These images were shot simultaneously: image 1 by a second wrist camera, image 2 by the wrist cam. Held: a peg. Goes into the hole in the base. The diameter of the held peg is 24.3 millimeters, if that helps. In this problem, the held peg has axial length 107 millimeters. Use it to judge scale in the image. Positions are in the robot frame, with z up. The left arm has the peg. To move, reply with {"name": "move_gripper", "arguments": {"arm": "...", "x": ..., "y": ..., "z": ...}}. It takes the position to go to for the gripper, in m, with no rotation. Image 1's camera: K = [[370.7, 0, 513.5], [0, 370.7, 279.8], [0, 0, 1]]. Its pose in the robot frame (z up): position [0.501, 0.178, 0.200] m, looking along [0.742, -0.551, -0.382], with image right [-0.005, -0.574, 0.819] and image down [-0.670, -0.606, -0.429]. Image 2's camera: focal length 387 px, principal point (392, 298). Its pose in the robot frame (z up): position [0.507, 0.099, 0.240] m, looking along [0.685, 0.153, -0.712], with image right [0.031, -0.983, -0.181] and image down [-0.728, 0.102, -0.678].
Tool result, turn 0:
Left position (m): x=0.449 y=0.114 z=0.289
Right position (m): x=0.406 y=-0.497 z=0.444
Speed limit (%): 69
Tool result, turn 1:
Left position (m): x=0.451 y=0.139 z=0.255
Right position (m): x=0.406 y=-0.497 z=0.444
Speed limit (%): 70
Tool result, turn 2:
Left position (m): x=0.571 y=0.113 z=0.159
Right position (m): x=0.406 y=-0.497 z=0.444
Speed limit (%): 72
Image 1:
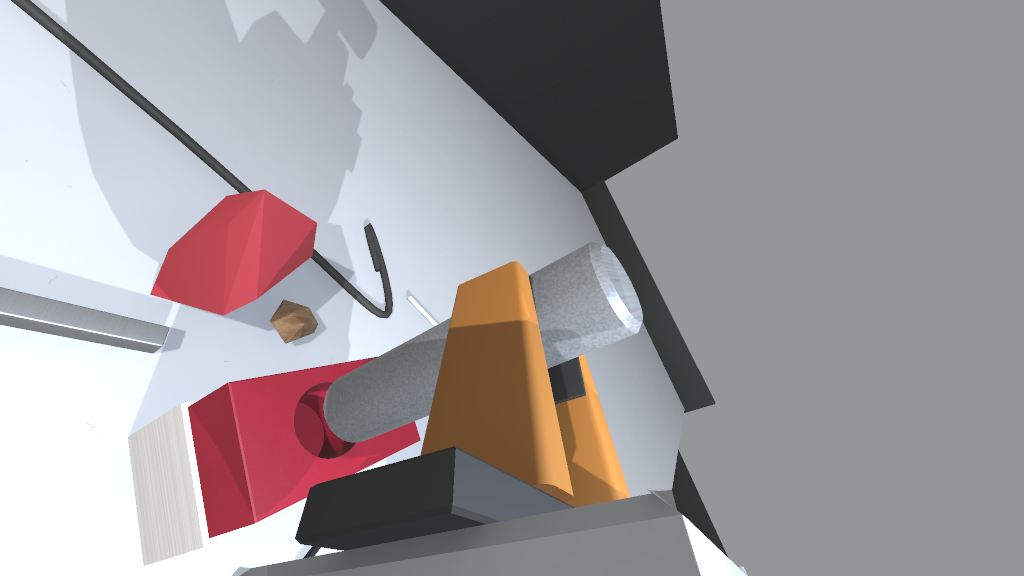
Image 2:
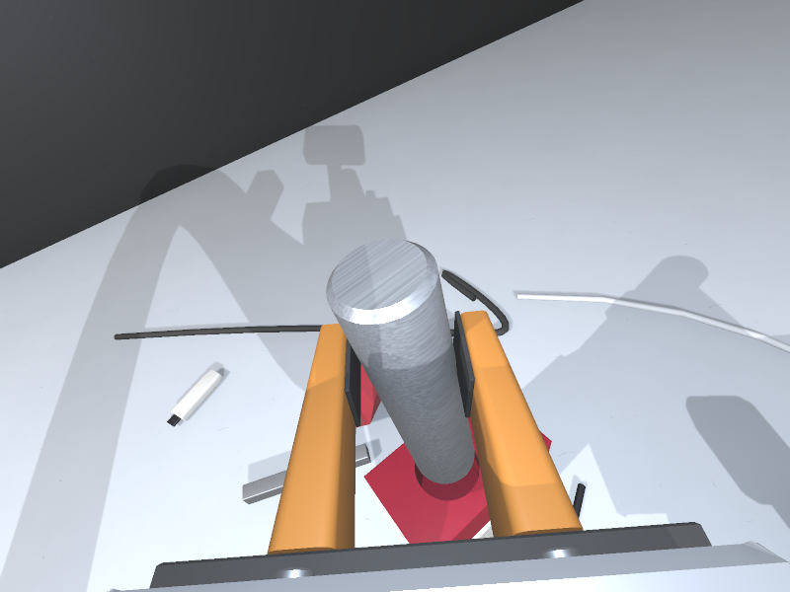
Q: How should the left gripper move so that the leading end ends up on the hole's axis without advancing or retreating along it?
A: {"name": "move_gripper", "arguments": {"arm": "left", "x": 0.571, "y": 0.113, "z": 0.159}}
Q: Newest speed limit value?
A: 72%
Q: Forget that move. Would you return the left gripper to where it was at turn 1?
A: {"name": "move_gripper", "arguments": {"arm": "left", "x": 0.451, "y": 0.139, "z": 0.255}}
